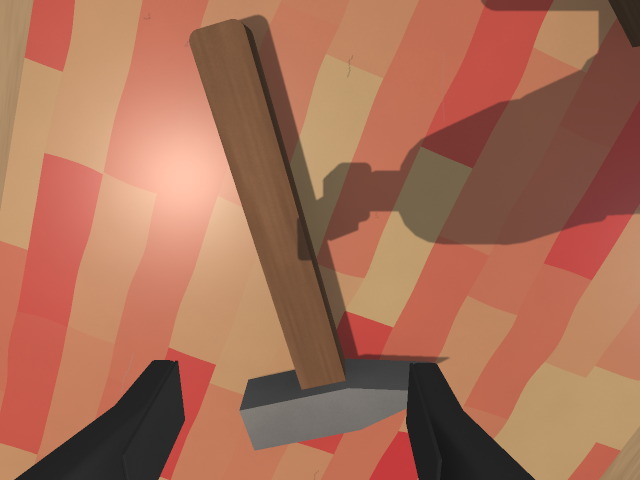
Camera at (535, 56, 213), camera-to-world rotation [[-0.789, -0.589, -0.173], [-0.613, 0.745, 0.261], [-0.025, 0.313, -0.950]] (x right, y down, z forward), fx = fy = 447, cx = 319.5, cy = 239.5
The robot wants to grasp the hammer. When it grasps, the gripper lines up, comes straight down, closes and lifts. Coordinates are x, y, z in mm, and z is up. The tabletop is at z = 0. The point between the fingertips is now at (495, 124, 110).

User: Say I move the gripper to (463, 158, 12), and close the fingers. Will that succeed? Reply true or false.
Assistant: true

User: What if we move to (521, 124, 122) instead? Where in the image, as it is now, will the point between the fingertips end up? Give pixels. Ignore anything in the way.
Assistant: (203, 368)

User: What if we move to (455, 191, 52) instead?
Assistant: (286, 456)

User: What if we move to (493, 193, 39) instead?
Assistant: (220, 396)
